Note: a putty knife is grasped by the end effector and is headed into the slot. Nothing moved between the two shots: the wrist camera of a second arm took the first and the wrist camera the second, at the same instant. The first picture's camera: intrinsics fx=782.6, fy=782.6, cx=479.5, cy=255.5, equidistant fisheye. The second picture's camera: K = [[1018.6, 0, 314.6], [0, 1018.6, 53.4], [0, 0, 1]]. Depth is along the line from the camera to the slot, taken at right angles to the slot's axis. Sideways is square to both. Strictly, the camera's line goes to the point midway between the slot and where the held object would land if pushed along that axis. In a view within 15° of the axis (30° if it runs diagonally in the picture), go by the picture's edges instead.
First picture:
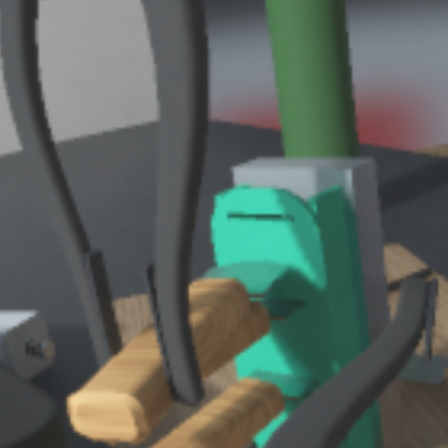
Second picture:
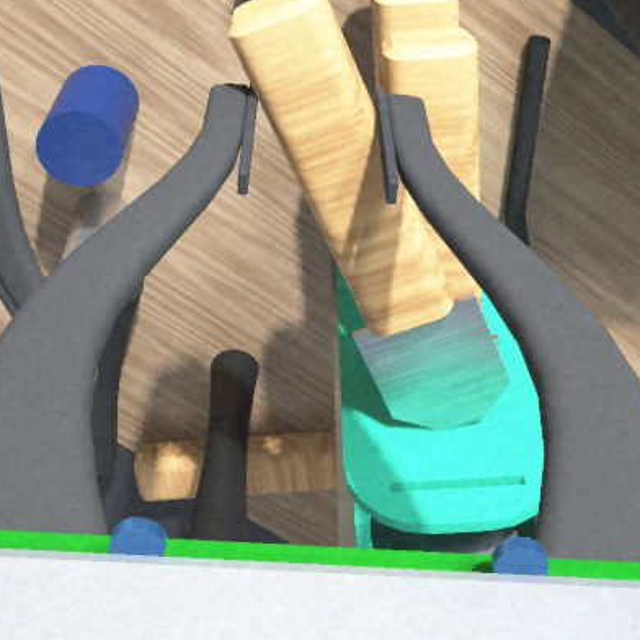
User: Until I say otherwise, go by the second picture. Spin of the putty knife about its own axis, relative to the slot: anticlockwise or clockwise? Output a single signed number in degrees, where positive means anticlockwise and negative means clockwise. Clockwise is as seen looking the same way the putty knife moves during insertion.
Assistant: 0
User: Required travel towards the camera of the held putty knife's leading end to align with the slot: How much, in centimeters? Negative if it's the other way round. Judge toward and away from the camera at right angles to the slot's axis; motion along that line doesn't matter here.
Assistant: 1.57
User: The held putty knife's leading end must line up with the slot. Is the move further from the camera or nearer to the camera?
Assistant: Nearer
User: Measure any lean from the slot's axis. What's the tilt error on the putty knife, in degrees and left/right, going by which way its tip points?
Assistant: 17° right
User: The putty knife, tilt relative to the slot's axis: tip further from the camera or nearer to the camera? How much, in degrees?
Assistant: 2° further
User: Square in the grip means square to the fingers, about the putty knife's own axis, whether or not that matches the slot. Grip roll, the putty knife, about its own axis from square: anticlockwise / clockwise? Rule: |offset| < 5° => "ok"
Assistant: ok
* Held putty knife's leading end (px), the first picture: [255, 261]
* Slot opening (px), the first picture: [259, 217]
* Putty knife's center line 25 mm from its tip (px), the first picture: [231, 286]
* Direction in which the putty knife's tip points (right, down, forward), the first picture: [0.05, -0.32, 0.95]
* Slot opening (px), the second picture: [457, 483]
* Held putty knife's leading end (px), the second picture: [462, 423]
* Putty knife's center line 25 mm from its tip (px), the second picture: [425, 342]
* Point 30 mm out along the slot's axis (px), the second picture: [454, 373]
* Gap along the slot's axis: 0.16 cm
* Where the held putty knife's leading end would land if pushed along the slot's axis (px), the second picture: [462, 428]
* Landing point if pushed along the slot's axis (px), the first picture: [258, 259]
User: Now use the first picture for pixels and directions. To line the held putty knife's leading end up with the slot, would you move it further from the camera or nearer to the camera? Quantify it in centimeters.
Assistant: 0.93 cm nearer
